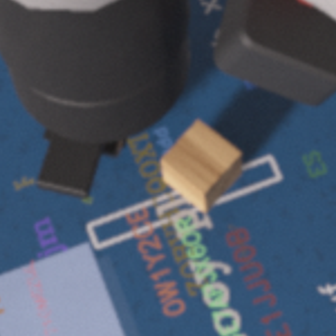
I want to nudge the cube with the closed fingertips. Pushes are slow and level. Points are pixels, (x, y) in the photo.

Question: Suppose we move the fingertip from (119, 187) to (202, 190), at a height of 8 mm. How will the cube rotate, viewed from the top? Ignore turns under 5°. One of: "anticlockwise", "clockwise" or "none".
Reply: anticlockwise
